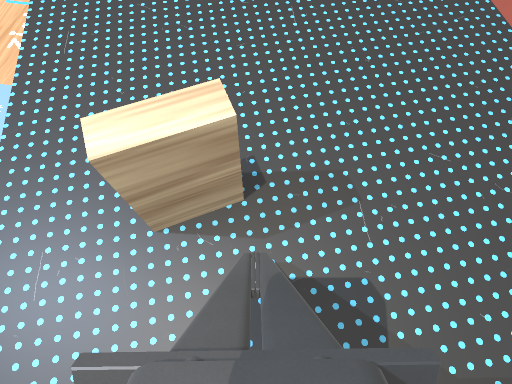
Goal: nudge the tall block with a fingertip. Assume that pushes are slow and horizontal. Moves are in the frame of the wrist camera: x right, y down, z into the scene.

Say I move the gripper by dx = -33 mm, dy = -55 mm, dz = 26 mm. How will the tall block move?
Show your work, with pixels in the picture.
The push goes from (255, 256) to (202, 157).
In the picture, it goes mostly up.
The center of mass is at (181, 168). Projected to the push's height, it's at (190, 190).
The push's line passes right of the center of mass.
Pushing up, right of the center of mass, turns it counterclockwise.
Answer: It slides, and turns counterclockwise by about 45° (seen from above).
